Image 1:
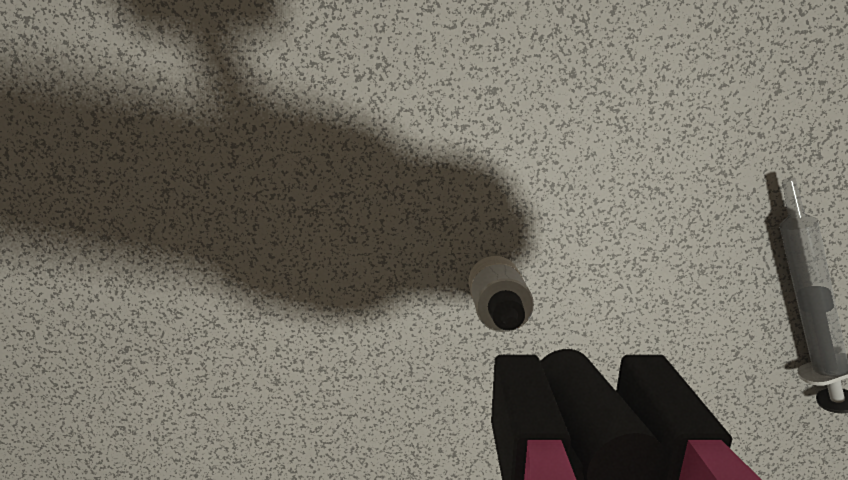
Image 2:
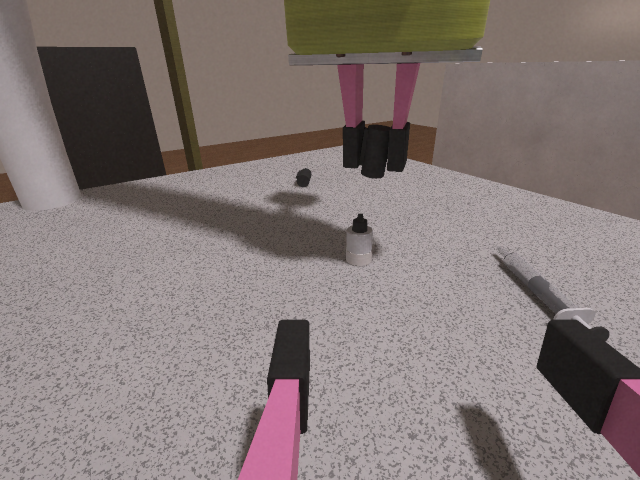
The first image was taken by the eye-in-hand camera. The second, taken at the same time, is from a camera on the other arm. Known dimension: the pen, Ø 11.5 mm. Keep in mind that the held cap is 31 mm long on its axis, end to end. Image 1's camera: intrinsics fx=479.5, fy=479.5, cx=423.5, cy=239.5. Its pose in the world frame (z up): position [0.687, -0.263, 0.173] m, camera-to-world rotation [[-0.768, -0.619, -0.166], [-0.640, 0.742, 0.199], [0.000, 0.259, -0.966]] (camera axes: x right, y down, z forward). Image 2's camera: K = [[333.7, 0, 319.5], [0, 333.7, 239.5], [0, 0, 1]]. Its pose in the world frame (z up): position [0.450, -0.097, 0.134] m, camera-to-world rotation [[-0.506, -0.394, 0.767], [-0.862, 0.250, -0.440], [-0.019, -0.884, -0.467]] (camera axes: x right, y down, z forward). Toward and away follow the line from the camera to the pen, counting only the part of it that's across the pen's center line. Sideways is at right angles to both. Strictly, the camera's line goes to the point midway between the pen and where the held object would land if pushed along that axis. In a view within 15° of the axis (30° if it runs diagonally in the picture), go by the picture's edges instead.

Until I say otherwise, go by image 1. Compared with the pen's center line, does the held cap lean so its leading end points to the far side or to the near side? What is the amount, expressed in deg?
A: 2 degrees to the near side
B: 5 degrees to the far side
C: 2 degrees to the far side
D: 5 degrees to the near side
D
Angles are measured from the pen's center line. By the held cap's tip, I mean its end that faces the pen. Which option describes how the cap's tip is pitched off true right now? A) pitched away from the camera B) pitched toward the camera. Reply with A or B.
B
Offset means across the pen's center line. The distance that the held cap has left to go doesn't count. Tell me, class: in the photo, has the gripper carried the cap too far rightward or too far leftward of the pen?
It has carried it too far rightward.
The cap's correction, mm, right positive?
-6.1 mm
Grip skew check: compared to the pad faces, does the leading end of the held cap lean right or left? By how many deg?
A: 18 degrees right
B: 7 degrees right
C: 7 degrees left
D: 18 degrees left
C
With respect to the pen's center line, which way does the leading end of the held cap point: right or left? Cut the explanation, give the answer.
Left
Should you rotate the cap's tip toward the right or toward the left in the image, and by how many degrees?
Toward the right, 5°
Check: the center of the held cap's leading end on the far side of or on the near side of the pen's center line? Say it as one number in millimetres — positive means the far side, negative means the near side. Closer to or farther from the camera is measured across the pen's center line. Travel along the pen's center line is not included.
3.6
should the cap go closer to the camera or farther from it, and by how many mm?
closer to the camera, 3.6 mm
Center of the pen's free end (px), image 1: (511, 322)
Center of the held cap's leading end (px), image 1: (561, 376)
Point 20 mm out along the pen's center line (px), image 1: (524, 354)
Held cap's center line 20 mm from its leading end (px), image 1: (600, 430)
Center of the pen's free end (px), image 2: (360, 214)
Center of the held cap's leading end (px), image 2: (372, 174)
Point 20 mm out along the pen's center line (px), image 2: (361, 187)
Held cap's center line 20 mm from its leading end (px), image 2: (377, 144)
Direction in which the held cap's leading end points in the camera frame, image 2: [-0.09, 0.84, 0.53]
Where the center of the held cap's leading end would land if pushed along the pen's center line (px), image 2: (370, 215)
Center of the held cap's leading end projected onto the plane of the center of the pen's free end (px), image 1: (534, 323)
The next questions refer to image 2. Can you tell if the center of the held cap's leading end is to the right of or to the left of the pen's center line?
Right
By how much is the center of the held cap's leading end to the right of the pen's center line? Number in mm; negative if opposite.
6.8
